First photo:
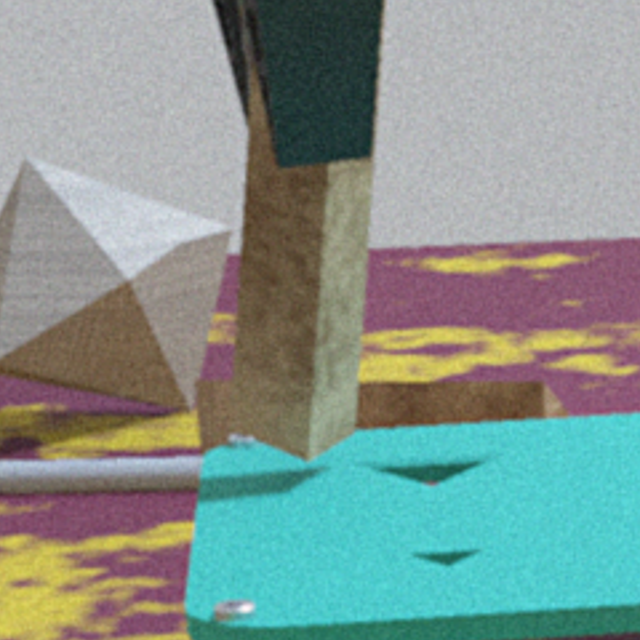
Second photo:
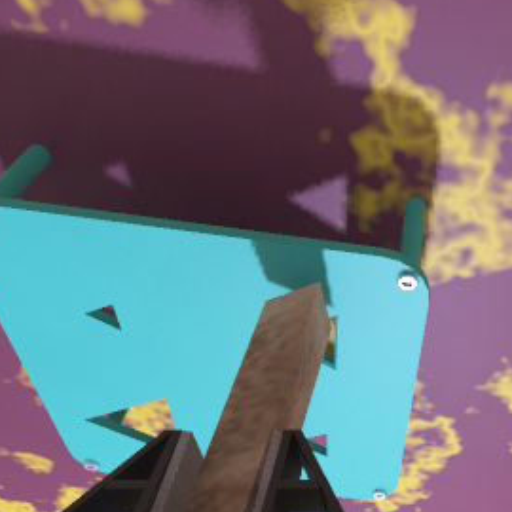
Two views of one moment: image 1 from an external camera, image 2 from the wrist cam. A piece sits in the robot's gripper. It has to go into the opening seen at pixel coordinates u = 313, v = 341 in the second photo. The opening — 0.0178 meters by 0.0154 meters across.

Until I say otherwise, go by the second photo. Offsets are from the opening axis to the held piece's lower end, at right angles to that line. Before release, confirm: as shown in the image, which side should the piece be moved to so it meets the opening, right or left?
Right
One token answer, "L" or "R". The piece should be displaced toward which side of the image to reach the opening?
R
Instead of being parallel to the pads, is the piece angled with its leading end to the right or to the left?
right
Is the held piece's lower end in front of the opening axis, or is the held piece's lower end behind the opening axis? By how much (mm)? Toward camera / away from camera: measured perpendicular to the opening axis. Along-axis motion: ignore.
15.9 mm in front
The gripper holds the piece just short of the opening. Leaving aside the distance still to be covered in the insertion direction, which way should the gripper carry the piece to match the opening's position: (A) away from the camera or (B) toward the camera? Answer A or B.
A
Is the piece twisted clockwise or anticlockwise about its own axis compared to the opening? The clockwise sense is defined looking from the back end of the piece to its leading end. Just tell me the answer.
anticlockwise
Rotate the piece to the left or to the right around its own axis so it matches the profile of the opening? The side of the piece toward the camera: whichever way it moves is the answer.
right
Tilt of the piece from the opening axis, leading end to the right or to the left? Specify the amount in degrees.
3° right
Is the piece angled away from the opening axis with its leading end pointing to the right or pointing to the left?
right
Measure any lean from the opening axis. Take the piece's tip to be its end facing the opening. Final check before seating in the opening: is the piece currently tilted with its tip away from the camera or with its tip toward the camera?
It is tilted with its tip 8° toward the camera.
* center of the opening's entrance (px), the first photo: [429, 467]
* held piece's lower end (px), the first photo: [297, 441]
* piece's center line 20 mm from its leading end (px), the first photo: [308, 286]
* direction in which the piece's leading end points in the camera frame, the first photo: [-0.09, 0.94, 0.32]
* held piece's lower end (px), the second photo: [305, 304]
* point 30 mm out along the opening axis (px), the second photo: [288, 441]
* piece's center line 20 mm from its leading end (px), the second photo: [280, 378]
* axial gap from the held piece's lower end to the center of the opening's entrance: 4.5 mm
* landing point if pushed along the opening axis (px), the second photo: [309, 291]
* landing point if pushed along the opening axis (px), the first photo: [299, 476]
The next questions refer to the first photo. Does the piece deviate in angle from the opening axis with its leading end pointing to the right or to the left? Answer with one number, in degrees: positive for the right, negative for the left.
-8
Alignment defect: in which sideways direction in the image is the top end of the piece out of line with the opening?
Right
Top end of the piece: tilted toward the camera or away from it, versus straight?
Toward
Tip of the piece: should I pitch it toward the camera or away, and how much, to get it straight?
Toward, 4°
